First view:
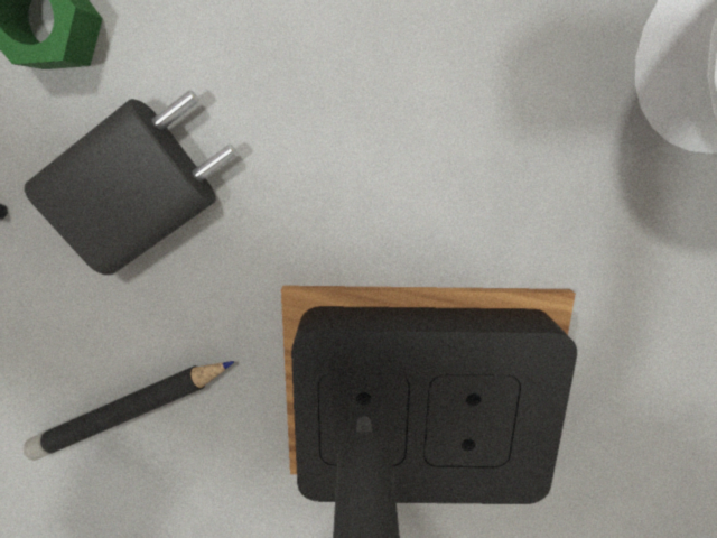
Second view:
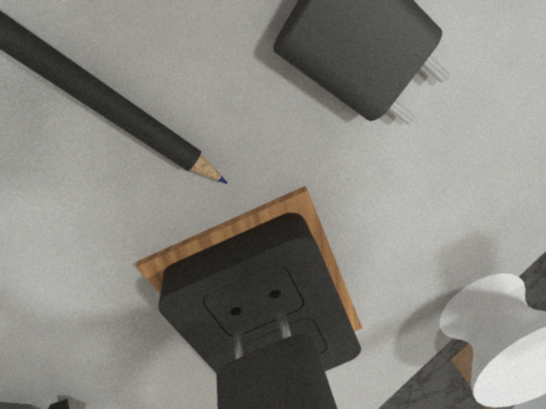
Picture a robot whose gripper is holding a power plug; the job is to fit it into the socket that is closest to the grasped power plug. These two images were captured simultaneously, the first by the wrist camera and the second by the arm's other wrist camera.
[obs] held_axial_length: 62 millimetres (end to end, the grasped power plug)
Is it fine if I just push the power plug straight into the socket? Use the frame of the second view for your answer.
Yes. It's lined up and straight, so slide it straight in.
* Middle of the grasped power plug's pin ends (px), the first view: x=363, y=445
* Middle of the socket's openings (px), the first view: x=363, y=421
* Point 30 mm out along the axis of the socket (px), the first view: x=364, y=491
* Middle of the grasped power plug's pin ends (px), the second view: x=259, y=324
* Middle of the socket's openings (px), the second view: x=255, y=302
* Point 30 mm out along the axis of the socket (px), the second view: x=266, y=364
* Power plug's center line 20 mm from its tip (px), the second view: x=267, y=369
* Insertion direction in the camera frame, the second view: [-0.18, -0.49, 0.85]
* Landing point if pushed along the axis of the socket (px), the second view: x=255, y=302
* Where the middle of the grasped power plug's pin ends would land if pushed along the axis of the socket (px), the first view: x=363, y=421

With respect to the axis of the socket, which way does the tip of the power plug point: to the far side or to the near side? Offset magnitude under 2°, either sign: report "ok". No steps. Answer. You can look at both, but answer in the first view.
ok
